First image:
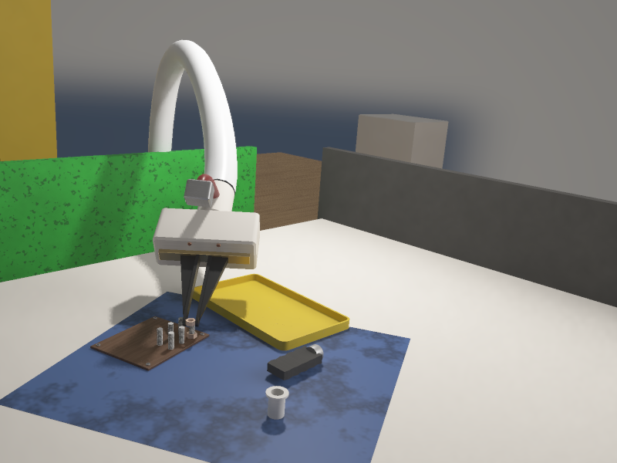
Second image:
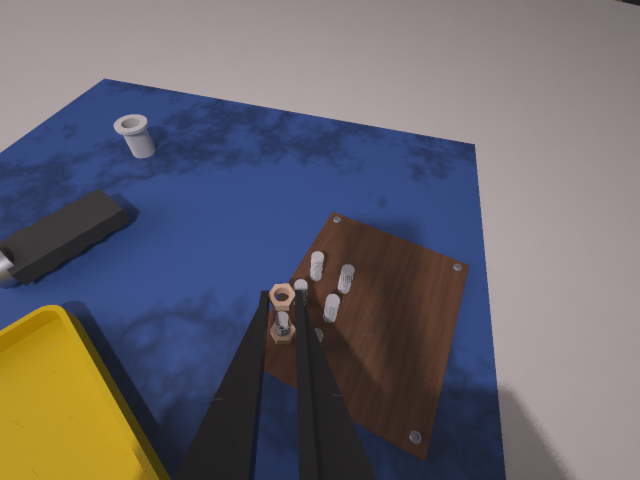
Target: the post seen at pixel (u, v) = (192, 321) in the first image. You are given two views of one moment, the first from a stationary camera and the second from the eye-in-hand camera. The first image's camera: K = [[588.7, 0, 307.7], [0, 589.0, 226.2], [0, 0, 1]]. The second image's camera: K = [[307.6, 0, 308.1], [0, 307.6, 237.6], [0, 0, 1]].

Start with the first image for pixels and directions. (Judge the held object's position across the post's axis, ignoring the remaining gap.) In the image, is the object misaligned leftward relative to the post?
Yes
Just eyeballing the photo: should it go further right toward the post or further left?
It should go further right.
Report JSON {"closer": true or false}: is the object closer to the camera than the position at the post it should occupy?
{"closer": true}
